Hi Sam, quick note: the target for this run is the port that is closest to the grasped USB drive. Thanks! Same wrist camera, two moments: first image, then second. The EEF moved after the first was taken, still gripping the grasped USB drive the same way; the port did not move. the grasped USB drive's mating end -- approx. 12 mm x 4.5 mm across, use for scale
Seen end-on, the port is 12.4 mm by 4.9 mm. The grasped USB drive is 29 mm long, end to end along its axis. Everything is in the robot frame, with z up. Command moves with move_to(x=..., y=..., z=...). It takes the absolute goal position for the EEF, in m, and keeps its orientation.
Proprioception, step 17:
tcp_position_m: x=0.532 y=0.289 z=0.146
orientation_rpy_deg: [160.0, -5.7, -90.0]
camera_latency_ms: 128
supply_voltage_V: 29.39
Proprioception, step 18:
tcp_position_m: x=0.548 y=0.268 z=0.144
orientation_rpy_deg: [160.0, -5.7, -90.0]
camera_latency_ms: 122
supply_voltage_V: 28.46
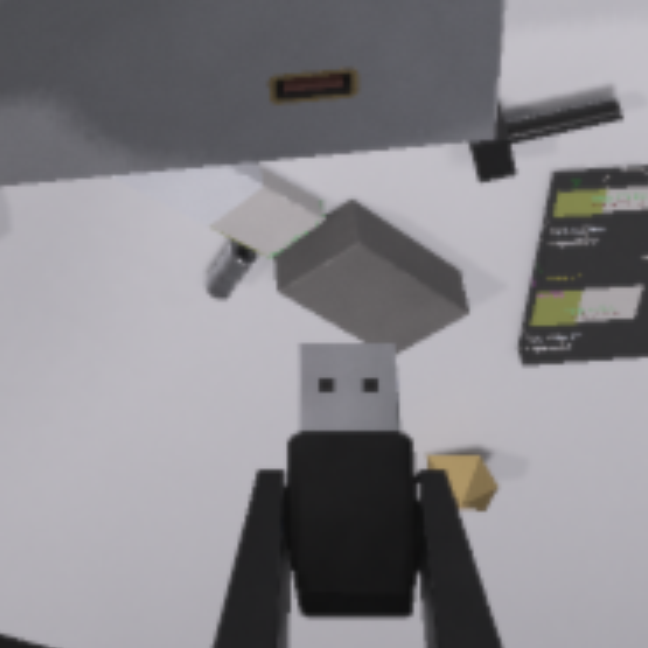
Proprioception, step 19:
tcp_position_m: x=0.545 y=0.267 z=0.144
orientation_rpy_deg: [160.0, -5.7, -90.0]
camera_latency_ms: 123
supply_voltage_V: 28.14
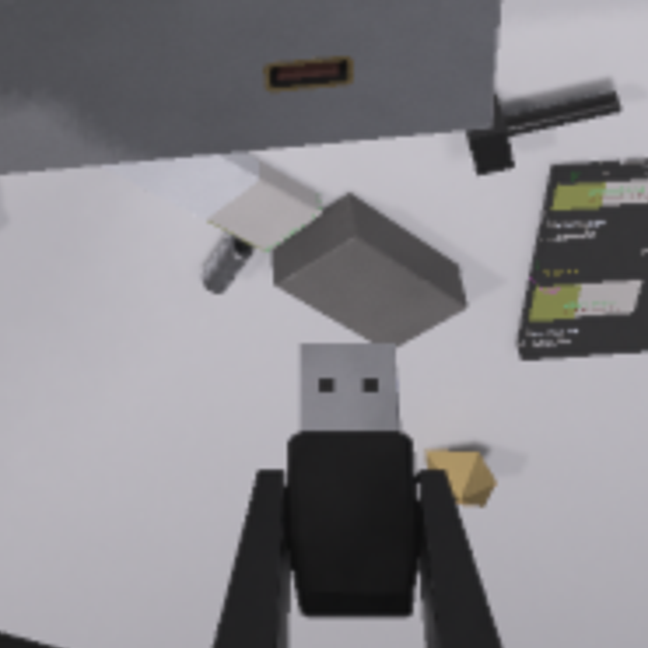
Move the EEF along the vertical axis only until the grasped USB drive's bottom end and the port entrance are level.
move_to(x=0.545, y=0.267, z=0.097)
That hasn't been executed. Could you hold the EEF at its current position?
move_to(x=0.545, y=0.267, z=0.144)
